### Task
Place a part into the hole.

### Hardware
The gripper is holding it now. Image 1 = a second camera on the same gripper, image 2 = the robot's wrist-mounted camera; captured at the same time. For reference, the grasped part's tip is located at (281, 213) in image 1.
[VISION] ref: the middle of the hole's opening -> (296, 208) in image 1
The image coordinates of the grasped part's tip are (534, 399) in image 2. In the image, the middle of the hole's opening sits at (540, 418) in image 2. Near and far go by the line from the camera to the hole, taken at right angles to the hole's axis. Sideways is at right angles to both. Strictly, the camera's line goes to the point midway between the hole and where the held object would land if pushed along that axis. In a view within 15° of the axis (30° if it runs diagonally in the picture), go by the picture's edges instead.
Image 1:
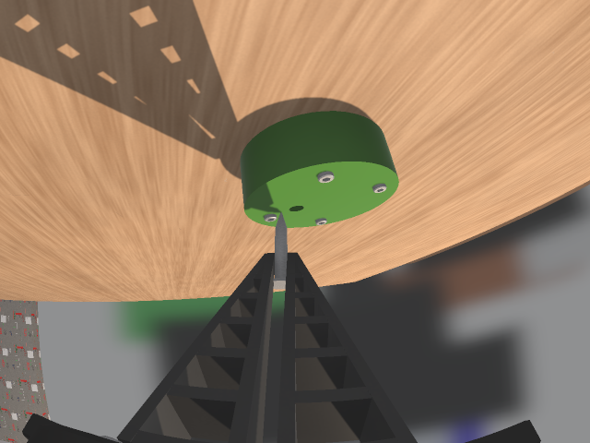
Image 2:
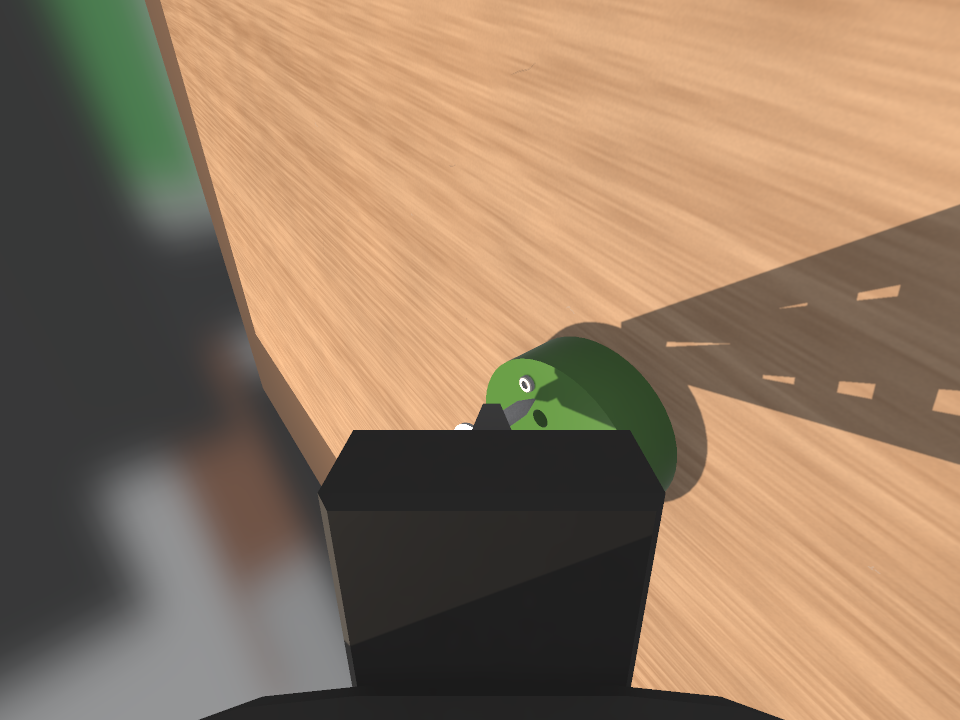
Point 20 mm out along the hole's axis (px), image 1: (304, 258)
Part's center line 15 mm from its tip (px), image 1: (281, 247)
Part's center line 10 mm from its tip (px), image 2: (514, 412)
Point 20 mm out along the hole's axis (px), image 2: (489, 450)
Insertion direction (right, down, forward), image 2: [0.75, -0.35, 0.56]
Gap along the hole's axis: 0 mm
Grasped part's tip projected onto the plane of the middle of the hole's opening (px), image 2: (534, 399)
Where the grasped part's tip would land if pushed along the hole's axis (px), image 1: (281, 212)

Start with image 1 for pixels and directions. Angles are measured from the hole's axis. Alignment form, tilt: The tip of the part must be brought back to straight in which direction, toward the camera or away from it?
The tip must be brought back 11.7° toward the camera.

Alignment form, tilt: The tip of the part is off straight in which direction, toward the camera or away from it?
The tip is off straight by 11.7° away from the camera.

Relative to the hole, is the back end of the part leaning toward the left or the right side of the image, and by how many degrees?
Toward the left side, 6.9 degrees

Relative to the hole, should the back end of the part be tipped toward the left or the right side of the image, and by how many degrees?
Toward the right side, 6.9 degrees

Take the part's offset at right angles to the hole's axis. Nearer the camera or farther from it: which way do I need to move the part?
Nearer the camera.

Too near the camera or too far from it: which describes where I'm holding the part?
Too far from it.

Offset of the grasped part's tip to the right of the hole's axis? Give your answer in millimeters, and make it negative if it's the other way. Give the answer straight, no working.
-6

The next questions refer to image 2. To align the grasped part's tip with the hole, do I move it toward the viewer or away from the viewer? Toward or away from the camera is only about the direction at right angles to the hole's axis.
Away

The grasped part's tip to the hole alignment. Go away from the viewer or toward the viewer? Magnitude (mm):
3 mm away
